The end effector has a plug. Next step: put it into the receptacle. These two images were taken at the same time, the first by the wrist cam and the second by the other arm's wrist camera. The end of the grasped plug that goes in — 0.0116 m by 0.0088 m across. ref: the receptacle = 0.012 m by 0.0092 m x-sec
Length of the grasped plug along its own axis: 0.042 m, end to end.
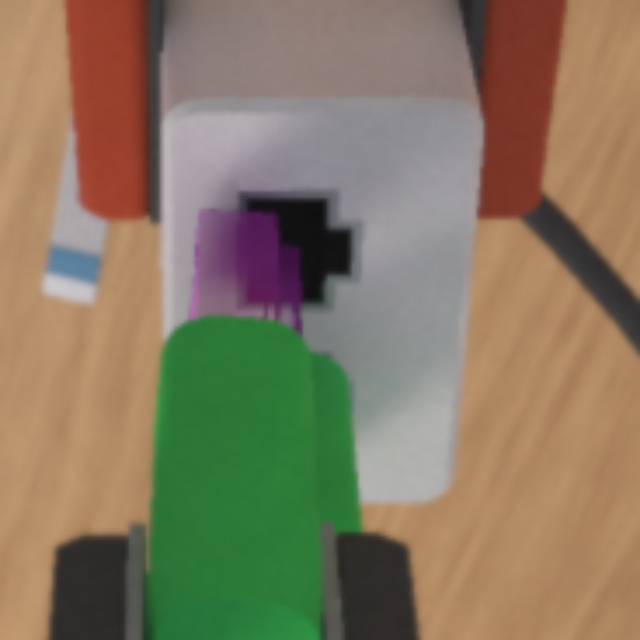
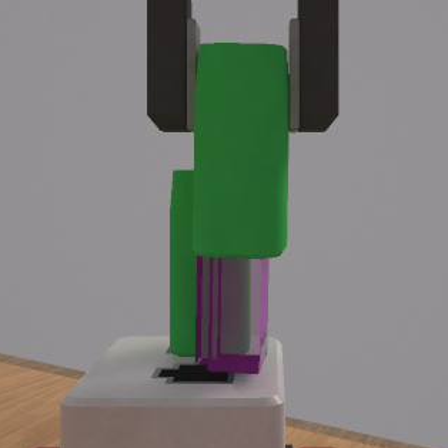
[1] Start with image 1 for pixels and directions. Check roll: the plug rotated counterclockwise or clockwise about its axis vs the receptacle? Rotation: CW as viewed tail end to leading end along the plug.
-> Clockwise
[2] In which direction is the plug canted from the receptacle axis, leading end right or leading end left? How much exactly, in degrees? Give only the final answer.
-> 1° right
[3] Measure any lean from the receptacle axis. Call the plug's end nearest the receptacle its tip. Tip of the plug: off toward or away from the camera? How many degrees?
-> Away, 2°
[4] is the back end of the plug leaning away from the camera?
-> no
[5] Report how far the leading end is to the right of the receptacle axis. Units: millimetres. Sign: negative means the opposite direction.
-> -5
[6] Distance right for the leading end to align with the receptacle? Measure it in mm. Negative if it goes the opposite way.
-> +5
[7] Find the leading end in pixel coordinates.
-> [231, 262]
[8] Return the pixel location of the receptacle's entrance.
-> [286, 251]
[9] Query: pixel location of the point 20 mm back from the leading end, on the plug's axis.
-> [232, 433]
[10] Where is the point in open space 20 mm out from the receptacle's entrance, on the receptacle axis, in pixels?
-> [297, 427]
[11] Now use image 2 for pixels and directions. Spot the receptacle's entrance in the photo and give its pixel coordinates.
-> [202, 373]
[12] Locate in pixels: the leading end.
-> [238, 363]
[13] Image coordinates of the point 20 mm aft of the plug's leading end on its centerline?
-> [241, 214]
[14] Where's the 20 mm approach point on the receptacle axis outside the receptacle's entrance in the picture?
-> [202, 223]
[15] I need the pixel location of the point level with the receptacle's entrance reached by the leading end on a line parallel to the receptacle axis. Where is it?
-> [238, 373]
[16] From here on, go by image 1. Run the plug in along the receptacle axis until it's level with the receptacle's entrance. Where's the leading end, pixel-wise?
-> [231, 252]
